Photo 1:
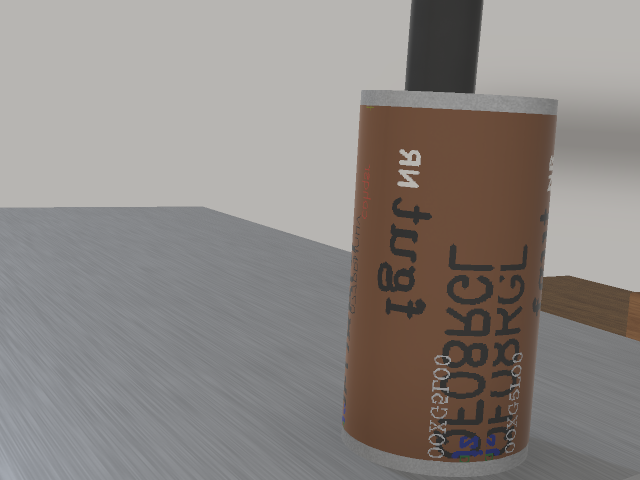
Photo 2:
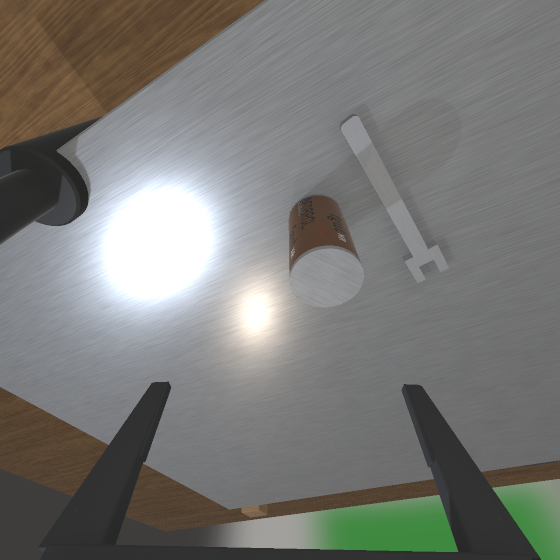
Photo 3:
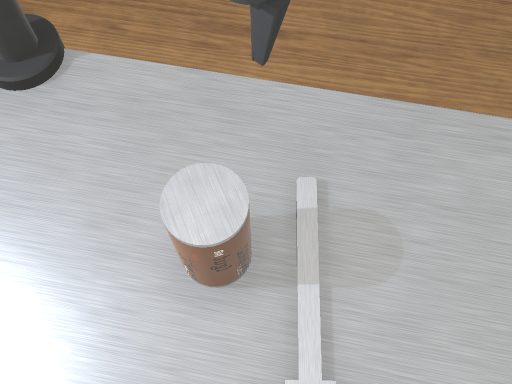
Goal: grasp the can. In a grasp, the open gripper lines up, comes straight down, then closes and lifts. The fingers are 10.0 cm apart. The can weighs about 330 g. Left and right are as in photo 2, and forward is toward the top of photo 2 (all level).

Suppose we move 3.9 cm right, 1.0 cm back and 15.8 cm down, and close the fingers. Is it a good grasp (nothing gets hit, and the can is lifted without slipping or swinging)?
No.
